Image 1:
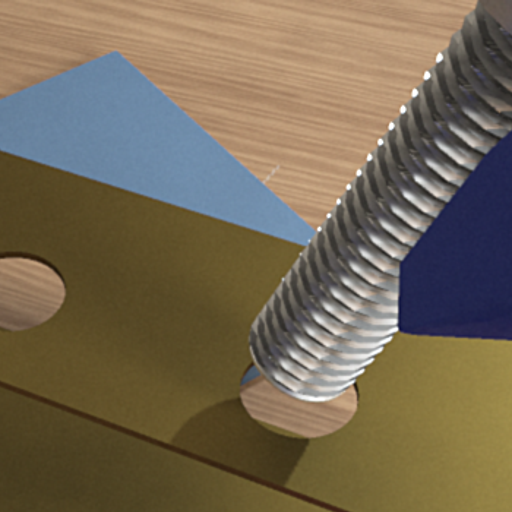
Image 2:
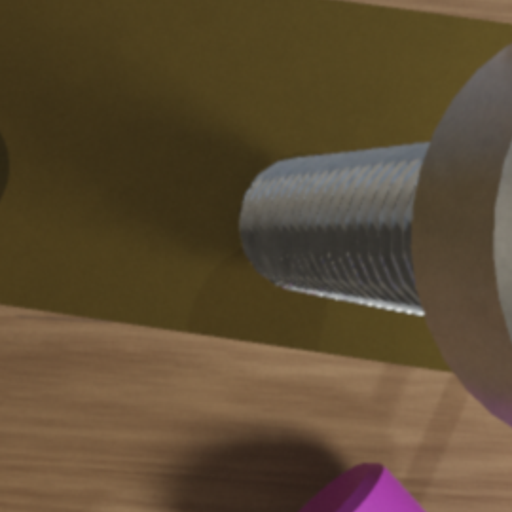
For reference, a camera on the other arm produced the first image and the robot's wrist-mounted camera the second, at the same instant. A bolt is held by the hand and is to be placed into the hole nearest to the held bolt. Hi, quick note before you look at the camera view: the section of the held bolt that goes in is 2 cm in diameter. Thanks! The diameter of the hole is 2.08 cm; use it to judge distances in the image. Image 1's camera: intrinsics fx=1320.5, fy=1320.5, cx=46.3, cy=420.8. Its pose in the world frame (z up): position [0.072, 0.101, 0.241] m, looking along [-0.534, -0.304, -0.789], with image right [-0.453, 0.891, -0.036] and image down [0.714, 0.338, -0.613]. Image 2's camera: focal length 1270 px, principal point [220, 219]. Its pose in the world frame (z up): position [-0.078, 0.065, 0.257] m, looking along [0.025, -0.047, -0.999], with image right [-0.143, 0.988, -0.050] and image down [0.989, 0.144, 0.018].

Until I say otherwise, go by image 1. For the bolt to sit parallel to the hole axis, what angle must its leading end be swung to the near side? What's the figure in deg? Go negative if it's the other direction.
1

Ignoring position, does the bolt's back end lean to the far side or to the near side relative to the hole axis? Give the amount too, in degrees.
near side, 1 degree

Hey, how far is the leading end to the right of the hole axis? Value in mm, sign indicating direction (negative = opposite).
-1.0

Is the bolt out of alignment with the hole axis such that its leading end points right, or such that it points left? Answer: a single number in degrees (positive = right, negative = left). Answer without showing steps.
-19

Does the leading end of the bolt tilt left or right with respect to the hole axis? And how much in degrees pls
left, 19 degrees
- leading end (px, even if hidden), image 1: [299, 356]
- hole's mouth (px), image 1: [299, 391]
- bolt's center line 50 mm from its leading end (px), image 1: [453, 157]
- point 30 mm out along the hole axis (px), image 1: [320, 271]
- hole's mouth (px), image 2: [305, 218]
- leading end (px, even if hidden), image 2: [299, 224]
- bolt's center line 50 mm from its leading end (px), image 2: [450, 229]
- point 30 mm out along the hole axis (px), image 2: [308, 222]
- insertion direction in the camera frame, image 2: [0.05, -0.02, 1.00]
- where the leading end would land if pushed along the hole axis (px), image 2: [299, 223]
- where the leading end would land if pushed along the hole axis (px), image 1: [292, 392]

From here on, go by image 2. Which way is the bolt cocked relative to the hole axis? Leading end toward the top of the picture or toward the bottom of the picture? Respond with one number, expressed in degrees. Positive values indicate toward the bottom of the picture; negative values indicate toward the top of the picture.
1

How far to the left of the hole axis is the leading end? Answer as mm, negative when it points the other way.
0.9

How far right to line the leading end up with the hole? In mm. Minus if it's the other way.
0.9
